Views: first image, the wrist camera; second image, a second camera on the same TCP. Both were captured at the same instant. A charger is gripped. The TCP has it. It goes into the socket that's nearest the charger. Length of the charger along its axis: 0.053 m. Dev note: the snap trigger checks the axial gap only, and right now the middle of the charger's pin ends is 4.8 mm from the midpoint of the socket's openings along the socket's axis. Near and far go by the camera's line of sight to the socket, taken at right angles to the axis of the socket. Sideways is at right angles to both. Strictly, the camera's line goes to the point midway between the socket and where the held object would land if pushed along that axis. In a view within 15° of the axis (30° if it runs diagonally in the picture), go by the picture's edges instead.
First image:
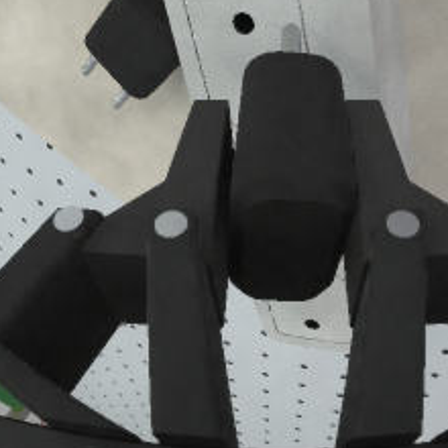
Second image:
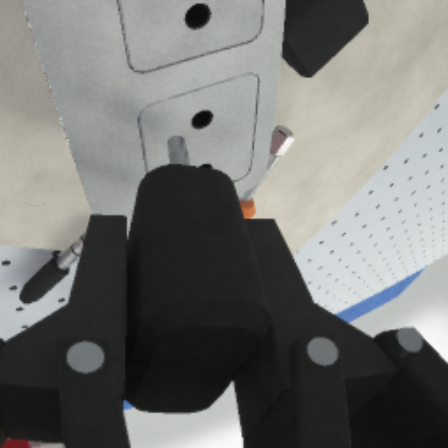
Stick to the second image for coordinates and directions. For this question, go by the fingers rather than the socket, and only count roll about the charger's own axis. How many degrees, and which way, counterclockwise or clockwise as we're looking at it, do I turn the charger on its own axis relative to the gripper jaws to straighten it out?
6 degrees counterclockwise
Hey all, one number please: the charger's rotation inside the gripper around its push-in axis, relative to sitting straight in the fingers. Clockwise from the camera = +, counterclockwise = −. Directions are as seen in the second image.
6°
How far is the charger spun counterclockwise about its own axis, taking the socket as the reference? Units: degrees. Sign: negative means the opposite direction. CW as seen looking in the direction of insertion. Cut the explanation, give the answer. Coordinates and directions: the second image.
-18
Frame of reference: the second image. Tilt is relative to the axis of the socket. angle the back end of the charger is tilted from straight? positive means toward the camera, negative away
+18°
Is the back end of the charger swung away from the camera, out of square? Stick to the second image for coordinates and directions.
No
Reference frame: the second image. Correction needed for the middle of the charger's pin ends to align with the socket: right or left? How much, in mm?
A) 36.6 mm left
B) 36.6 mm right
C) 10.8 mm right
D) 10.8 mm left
C
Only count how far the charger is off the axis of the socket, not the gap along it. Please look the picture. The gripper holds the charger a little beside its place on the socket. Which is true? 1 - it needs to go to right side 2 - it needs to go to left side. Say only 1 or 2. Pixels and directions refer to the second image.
1
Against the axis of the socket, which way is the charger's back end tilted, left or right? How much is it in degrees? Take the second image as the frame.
left, 11°
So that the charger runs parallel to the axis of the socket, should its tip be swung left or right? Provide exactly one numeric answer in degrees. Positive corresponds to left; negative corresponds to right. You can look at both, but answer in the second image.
11
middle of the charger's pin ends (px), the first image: [287, 65]
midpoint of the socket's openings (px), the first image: [251, 59]
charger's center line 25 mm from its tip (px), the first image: [287, 138]
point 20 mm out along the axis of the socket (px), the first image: [216, 95]
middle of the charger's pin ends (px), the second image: [168, 175]
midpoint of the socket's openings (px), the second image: [202, 147]
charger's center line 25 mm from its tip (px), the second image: [177, 251]
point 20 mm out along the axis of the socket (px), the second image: [239, 205]
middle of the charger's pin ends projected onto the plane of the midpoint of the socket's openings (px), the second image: [161, 162]
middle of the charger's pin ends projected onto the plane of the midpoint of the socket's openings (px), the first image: [293, 57]
